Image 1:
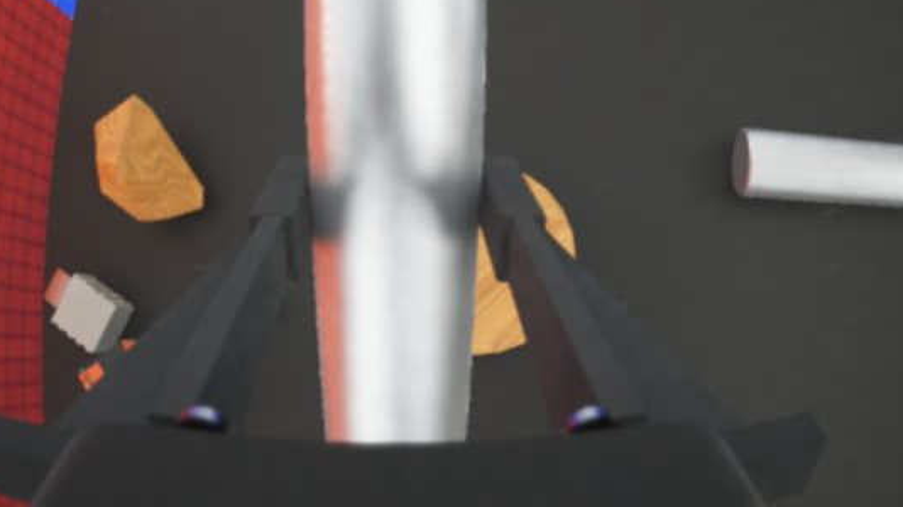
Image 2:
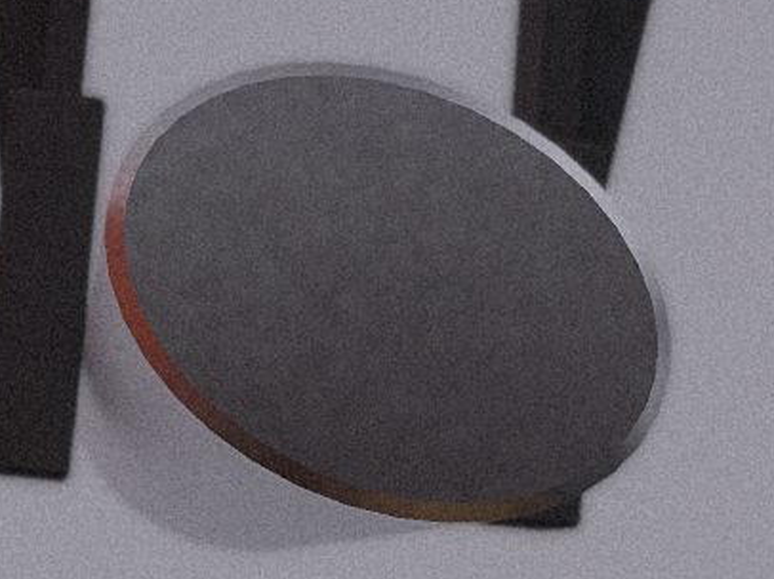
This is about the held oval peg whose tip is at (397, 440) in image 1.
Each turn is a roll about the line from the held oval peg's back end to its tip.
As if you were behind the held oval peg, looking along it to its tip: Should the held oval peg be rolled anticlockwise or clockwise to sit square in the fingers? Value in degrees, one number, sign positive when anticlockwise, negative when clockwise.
-19.4
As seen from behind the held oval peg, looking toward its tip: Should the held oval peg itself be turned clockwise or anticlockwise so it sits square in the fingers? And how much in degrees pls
clockwise, 19.4°
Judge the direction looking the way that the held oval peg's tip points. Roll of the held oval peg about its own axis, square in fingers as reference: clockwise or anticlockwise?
anticlockwise
